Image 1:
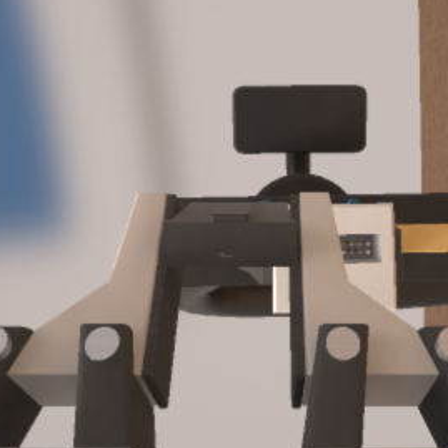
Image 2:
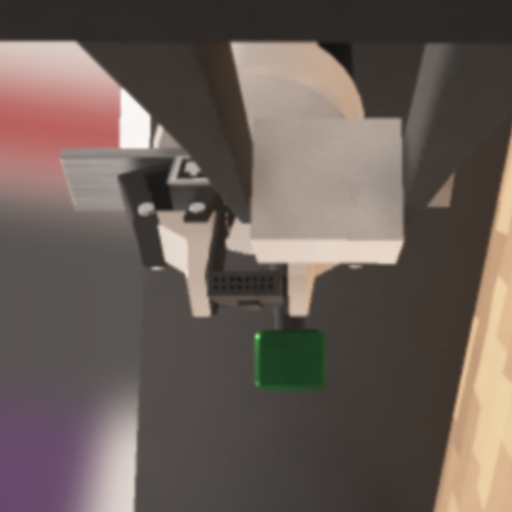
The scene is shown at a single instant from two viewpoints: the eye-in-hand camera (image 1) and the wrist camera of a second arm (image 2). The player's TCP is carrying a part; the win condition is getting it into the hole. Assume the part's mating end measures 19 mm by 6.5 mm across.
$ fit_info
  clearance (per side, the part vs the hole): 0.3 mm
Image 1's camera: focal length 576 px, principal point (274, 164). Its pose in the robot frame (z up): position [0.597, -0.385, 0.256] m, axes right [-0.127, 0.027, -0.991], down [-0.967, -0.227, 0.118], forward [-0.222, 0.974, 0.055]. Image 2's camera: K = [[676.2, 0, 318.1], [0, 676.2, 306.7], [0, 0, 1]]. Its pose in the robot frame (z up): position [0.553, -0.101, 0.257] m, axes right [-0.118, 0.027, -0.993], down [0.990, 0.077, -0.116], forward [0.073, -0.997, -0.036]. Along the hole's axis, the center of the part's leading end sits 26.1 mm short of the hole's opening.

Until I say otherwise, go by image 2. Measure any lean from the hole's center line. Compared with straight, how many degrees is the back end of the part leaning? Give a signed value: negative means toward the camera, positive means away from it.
+8°

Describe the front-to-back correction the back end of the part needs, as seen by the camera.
Leaning toward the camera

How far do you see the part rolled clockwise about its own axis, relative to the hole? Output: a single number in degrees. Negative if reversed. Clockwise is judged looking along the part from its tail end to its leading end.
1

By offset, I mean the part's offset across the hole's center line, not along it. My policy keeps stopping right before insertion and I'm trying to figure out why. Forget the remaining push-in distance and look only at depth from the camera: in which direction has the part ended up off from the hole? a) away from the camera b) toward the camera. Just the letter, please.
b

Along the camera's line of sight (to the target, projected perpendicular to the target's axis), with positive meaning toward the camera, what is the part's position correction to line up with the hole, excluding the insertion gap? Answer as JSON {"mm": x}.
{"mm": -3.8}
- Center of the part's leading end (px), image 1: (239, 218)
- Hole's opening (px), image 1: (340, 249)
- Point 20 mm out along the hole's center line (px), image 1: (352, 255)
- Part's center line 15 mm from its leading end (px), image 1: (234, 231)
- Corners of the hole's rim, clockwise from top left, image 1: (300, 235), (380, 233), (381, 262), (300, 264)
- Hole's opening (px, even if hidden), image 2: (334, 216)
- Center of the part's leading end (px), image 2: (243, 283)
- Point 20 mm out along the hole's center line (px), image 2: (333, 244)
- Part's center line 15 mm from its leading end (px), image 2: (249, 289)
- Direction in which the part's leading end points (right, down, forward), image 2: [0.00, -0.09, -1.00]
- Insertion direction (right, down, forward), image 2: [-0.01, -0.22, -0.97]
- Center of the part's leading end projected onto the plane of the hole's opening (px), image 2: (229, 252)
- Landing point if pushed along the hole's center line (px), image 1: (245, 216)
